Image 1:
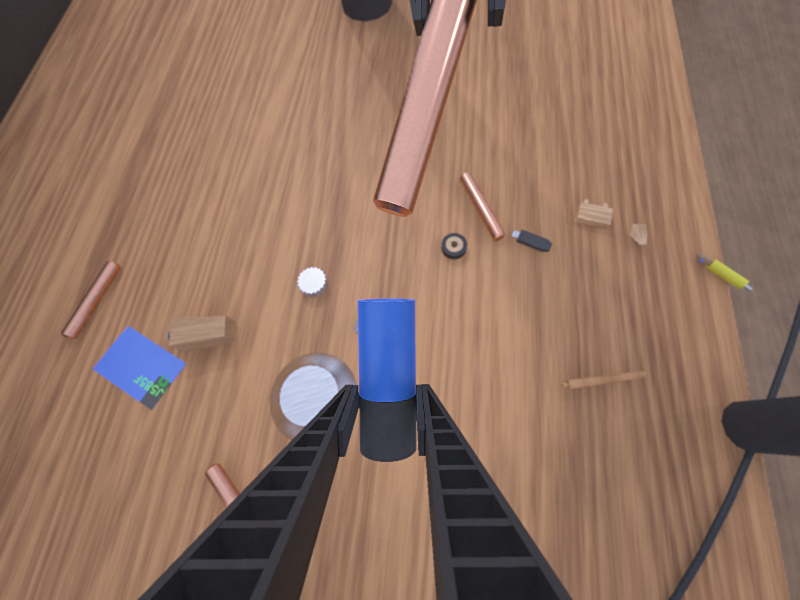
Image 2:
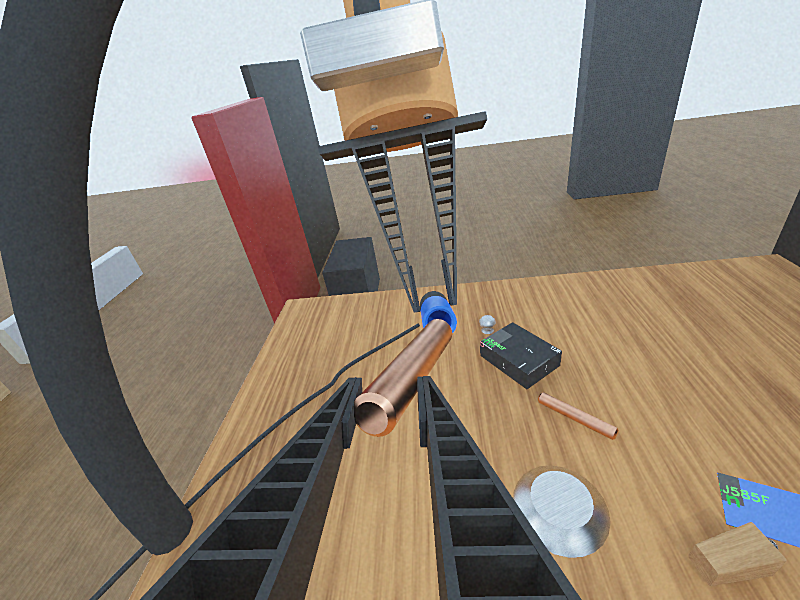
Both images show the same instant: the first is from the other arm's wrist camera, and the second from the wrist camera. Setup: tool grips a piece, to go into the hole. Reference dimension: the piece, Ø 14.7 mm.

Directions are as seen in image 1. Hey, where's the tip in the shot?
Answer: (391, 212)

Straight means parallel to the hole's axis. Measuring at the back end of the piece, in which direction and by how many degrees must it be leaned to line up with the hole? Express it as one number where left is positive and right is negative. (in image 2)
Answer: -17°

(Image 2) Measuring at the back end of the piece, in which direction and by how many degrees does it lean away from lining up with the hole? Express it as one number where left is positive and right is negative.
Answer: +17°

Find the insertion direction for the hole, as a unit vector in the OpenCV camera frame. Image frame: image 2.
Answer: [0.00, -0.18, 0.98]

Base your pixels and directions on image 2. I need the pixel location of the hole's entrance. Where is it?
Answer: (439, 322)

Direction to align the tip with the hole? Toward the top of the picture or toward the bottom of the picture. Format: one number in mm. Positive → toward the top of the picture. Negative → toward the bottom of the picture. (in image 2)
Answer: -2.9

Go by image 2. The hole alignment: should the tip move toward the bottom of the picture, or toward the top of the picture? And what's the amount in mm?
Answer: down, 2.9 mm

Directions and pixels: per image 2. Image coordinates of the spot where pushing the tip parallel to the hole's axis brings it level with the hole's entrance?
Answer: (435, 318)

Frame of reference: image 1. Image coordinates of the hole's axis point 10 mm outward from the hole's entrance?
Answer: (386, 272)

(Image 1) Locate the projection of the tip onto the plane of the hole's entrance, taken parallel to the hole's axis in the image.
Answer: (392, 300)

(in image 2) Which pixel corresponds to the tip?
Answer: (439, 331)

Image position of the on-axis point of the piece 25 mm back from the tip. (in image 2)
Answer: (427, 346)

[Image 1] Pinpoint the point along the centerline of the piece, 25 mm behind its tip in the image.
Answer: (412, 142)

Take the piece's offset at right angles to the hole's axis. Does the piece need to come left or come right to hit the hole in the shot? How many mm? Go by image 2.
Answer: Right, 2.8 mm

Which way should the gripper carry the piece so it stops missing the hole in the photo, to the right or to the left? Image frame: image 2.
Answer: It should carry it to the right.

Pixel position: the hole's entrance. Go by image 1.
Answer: (386, 300)

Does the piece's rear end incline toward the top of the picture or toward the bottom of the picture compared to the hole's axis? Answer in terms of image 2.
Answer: down

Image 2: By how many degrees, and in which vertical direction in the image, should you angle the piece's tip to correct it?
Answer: 2° down
